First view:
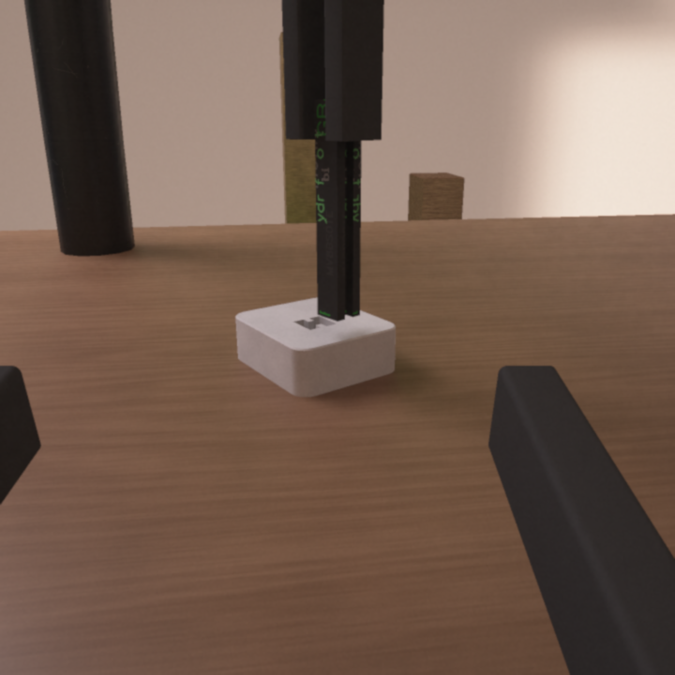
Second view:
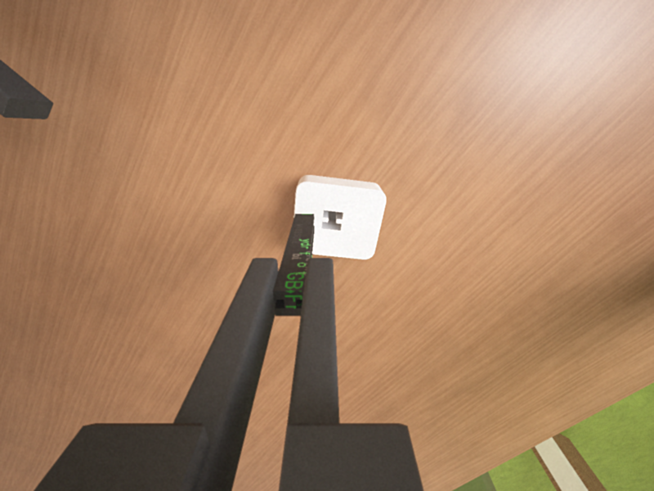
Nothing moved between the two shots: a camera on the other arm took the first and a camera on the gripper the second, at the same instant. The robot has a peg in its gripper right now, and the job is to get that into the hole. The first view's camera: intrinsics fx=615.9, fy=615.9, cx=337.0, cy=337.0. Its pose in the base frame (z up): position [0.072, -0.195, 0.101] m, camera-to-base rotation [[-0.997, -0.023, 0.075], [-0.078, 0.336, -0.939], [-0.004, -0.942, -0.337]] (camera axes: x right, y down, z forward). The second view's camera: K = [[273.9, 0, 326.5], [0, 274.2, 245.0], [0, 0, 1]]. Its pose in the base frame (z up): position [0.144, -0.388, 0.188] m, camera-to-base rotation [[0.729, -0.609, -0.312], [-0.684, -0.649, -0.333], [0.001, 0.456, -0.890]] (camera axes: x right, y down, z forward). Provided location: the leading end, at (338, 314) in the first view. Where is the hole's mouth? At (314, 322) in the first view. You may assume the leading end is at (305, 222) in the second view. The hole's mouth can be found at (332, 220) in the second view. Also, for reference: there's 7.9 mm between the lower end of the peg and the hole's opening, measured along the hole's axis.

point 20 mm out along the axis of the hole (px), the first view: (314, 276)
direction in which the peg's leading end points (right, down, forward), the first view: [0.00, 0.94, 0.34]
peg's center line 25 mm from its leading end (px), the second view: (302, 239)
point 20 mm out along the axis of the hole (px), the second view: (332, 233)
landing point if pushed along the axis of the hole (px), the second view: (306, 217)
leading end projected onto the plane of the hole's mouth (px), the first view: (338, 333)
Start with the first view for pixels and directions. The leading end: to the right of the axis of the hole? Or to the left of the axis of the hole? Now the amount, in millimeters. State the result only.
9.8 mm right
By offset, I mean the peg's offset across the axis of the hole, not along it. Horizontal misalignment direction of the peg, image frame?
right
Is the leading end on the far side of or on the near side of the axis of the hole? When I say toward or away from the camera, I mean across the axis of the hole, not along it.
near side
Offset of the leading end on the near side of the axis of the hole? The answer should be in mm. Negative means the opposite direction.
14.3
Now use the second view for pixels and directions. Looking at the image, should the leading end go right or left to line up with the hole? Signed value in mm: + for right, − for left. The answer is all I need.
17.3
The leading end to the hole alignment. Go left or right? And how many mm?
17.3 mm right
